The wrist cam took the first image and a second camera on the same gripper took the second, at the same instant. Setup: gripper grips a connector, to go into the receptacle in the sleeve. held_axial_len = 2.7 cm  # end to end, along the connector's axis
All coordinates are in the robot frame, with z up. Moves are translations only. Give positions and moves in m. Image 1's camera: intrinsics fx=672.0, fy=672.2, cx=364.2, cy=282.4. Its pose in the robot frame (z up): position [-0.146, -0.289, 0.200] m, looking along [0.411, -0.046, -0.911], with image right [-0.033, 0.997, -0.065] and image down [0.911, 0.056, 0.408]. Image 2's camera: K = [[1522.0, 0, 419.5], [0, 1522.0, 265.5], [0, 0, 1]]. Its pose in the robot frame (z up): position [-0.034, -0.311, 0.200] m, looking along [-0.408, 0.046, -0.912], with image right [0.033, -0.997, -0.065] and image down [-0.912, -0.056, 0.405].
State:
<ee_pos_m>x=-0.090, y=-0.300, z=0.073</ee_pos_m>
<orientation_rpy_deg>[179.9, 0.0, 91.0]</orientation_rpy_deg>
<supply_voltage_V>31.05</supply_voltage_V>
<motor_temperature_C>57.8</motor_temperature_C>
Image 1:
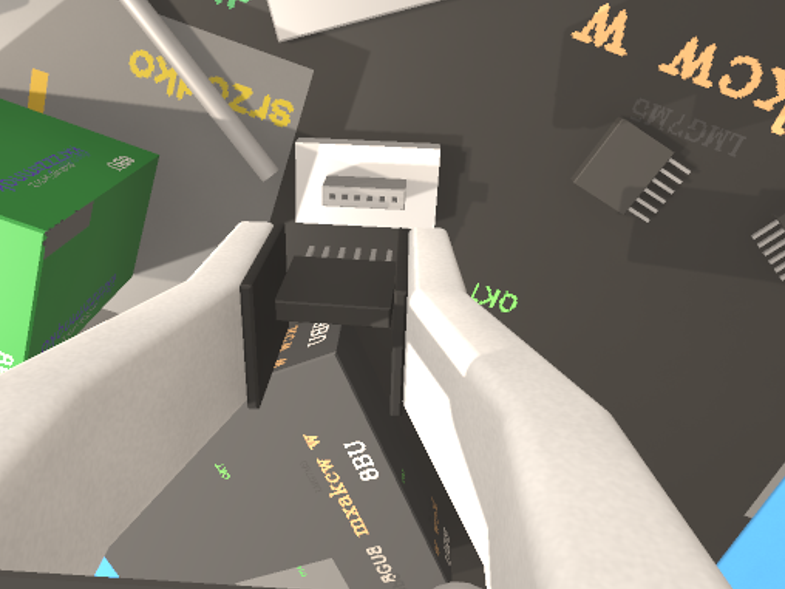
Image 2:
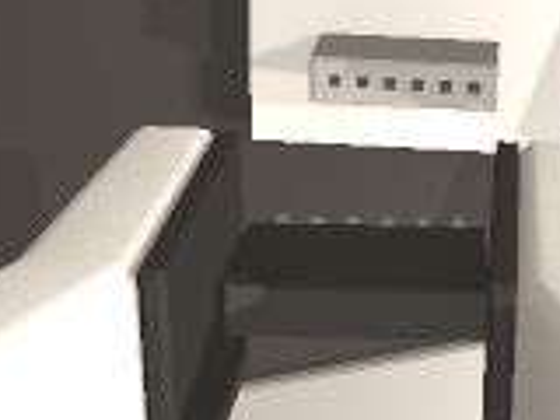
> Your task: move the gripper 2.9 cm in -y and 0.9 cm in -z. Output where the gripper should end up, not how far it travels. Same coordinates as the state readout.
x=-0.090, y=-0.329, z=0.064
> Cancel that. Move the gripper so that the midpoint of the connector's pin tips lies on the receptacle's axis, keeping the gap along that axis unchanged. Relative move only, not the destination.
x=0.001, y=0.000, z=0.000
